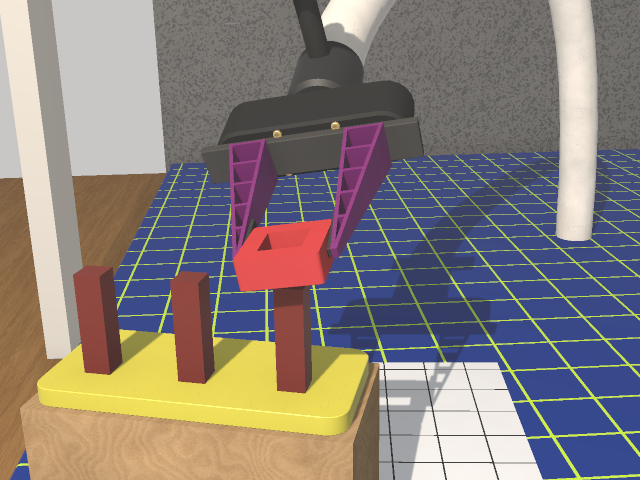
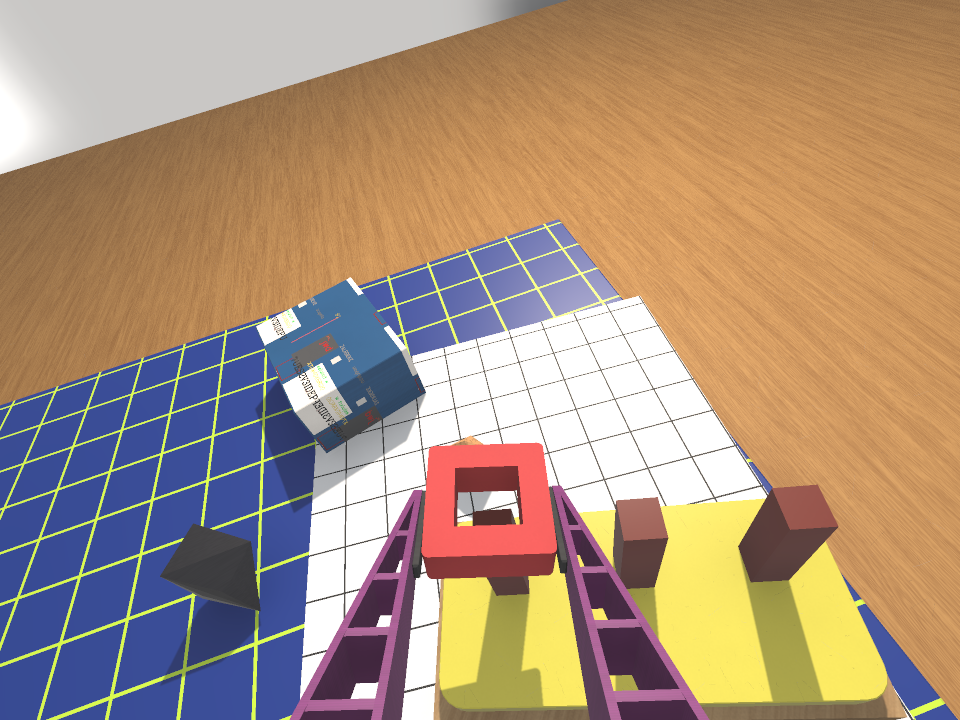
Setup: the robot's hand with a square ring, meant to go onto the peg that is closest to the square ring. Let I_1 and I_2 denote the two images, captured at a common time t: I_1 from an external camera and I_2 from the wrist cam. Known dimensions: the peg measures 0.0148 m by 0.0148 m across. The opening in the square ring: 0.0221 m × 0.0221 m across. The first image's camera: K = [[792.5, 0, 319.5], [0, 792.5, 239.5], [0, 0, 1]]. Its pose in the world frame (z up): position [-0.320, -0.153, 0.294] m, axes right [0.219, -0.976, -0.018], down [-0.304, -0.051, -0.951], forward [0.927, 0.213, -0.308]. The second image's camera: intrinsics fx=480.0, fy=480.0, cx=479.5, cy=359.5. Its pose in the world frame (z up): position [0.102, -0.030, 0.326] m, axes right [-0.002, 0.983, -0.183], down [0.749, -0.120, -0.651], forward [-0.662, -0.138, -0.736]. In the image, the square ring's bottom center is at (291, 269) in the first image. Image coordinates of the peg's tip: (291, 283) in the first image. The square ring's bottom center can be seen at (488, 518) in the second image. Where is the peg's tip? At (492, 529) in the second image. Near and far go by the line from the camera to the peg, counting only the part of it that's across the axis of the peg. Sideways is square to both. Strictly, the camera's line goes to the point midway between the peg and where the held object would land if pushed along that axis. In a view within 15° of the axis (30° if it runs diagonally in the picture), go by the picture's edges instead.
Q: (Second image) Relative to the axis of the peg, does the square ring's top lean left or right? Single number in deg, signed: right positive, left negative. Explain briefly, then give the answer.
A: Bottom at (488, 518)
10 mm back along its center line: (487, 504)
If it were straight, that would be at (483, 506)
The difference has a component of 5.2 px right
At about 2.94 px/mm, that's 5.2 / 2.94 = 1.8 mm
Its top leans asin(1.8 / 10) = 10° that way, so its bottom points left
=> 10

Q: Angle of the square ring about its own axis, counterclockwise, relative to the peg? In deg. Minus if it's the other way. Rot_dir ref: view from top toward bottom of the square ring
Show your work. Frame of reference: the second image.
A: Across its bottom, its midline runs from (430, 520) to (546, 516)
Matched to the peg, that would run from (430, 519) to (546, 518)
So it's rolled about 2° counterclockwise
=> 2

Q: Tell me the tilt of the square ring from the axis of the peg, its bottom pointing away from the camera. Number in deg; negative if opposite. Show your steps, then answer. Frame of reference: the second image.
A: Bottom at (488, 518)
10 mm back along its center line: (487, 504)
If it were straight, that would be at (483, 506)
The difference has a component of 1.0 px away from the camera
At about 2.72 px/mm, that's 1.0 / 2.72 = 0.4 mm
Its top leans asin(0.4 / 10) = 2° that way, so its bottom points towards the camera
=> -2

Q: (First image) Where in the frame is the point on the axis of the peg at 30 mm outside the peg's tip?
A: (289, 225)

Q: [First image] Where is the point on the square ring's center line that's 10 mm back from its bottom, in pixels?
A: (286, 250)

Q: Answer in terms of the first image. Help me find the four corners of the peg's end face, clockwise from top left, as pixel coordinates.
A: (281, 277), (309, 279), (302, 290), (273, 288)

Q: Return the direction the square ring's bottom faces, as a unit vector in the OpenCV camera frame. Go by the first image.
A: [0.19, 0.91, 0.36]

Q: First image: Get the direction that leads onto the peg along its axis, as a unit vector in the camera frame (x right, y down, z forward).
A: [0.02, 0.95, 0.31]

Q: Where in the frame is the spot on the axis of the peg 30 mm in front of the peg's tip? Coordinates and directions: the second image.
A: (476, 492)

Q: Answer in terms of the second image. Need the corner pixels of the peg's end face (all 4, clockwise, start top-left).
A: (472, 511), (511, 508), (512, 548), (472, 550)

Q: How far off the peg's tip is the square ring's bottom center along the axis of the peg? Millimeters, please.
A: 7.7 mm

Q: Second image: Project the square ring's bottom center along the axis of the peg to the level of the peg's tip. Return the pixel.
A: (491, 527)

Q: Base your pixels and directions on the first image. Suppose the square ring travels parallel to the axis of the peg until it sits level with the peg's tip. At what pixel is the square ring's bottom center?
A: (291, 284)
